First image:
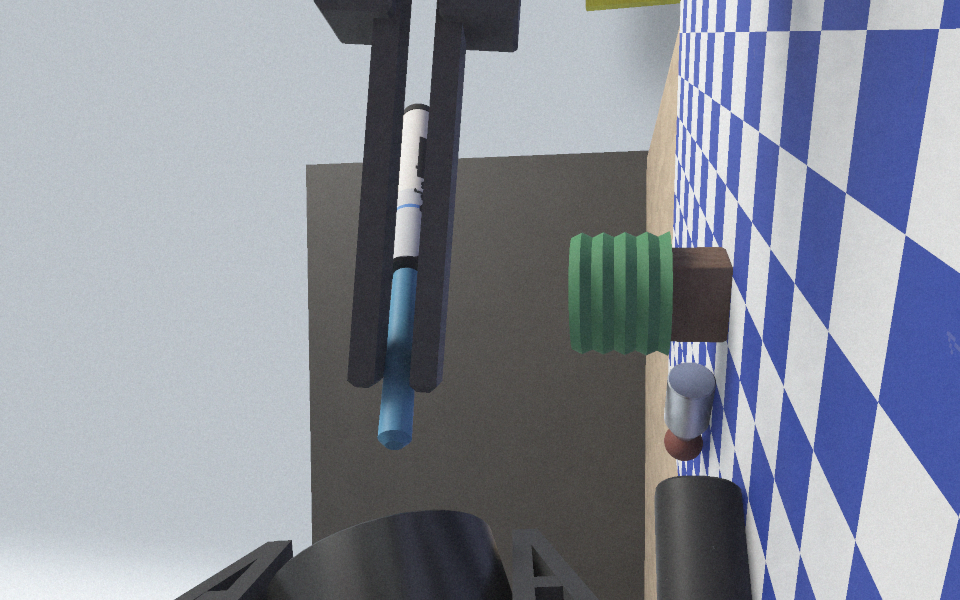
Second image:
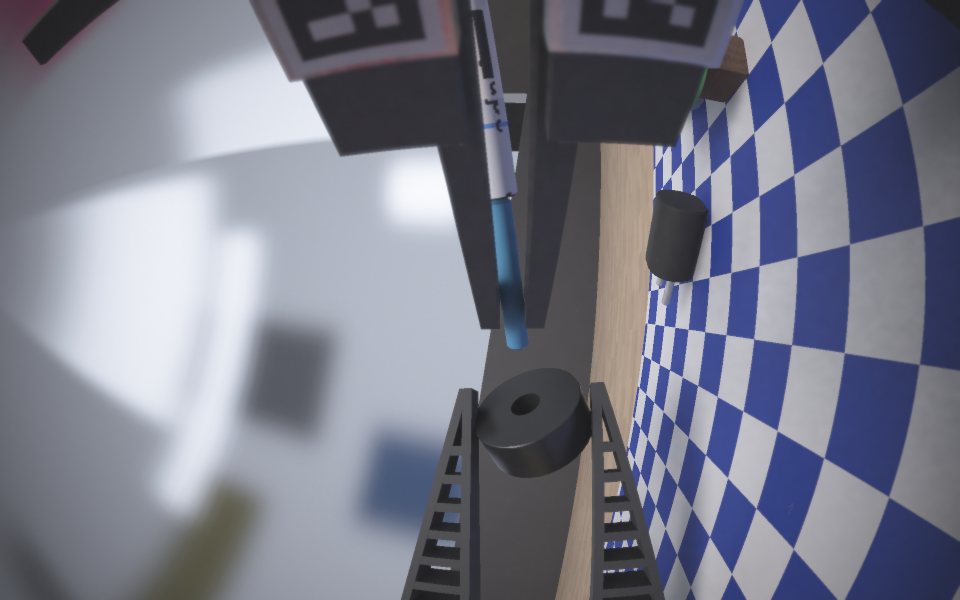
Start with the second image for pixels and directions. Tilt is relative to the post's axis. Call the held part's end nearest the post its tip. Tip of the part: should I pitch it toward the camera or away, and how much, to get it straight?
Toward, 2°

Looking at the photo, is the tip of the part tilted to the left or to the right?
To the left.

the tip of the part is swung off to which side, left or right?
left

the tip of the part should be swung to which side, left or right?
right
